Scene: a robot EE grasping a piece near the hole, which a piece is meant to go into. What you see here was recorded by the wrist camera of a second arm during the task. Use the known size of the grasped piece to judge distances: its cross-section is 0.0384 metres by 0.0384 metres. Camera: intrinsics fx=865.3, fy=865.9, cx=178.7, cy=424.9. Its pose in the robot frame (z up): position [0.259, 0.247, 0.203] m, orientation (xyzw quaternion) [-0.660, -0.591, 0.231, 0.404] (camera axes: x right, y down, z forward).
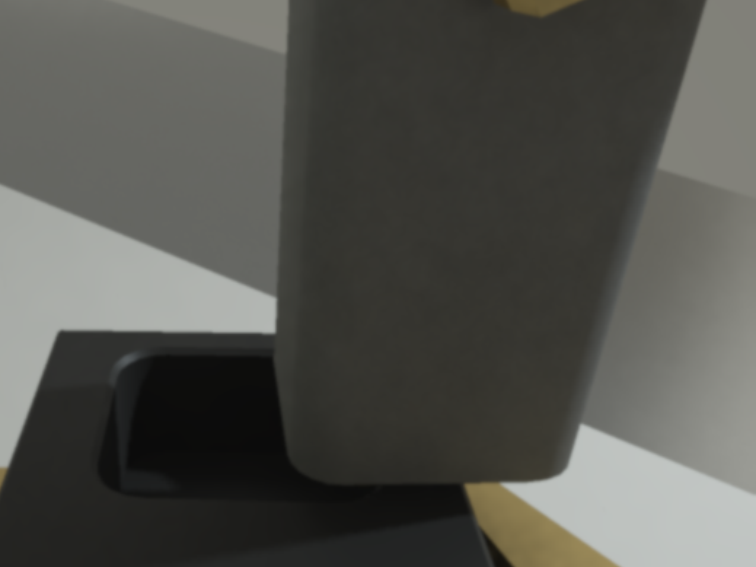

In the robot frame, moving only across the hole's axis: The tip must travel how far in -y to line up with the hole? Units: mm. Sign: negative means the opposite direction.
+24

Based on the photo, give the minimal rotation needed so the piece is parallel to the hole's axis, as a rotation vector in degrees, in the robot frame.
[-1, -2, 0]

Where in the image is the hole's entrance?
(238, 414)

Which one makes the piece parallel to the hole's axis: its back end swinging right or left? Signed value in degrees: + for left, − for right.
-0.6

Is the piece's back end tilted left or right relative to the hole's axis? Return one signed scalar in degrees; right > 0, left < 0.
-0.6

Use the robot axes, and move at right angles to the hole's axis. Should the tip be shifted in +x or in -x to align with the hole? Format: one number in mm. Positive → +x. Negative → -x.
-8

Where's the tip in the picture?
(407, 408)

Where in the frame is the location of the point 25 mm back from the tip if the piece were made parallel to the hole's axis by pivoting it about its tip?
(432, 251)

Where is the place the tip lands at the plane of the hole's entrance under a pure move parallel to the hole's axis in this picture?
(404, 424)

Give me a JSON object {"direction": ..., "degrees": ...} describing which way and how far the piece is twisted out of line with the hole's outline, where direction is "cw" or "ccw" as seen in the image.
{"direction": "ccw", "degrees": 2.5}

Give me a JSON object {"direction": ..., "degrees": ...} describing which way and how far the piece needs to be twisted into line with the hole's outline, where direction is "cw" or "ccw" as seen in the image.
{"direction": "cw", "degrees": 2.5}

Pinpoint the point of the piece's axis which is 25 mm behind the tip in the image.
(430, 254)

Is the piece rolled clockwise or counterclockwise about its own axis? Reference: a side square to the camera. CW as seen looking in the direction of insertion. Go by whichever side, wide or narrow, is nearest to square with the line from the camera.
counterclockwise

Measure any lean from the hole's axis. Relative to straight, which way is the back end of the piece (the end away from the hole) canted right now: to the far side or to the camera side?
Camera side

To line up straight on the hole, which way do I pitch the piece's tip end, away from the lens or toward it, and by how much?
Toward the lens, 2.1°
